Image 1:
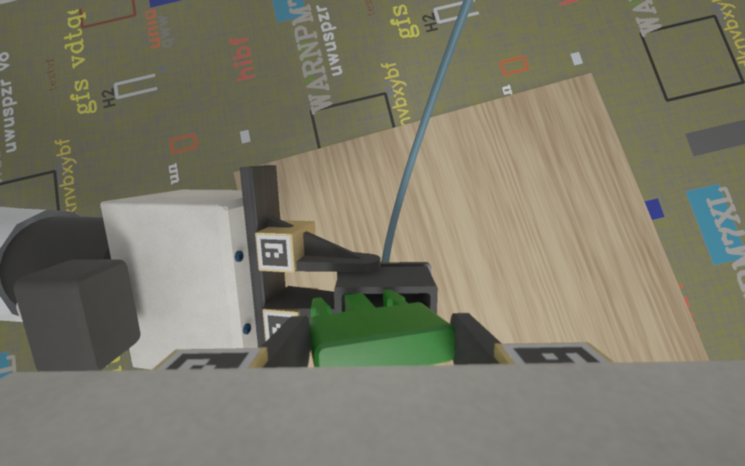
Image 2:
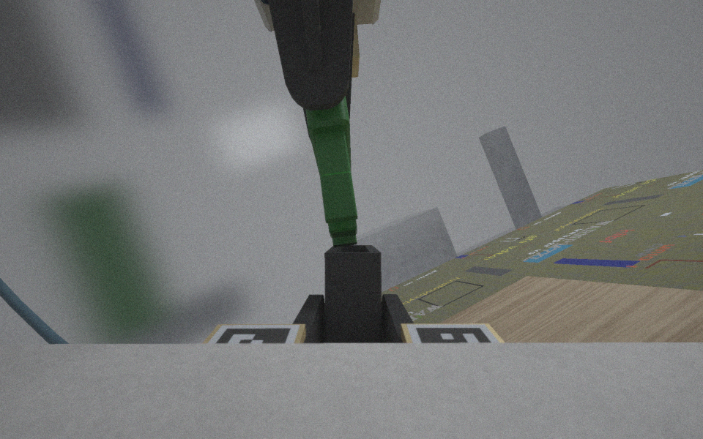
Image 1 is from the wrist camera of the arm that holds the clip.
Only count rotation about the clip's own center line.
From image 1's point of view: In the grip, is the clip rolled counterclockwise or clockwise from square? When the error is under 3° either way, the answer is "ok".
ok

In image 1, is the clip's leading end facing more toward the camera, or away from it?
away

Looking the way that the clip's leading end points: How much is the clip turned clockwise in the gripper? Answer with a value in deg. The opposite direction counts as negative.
-1
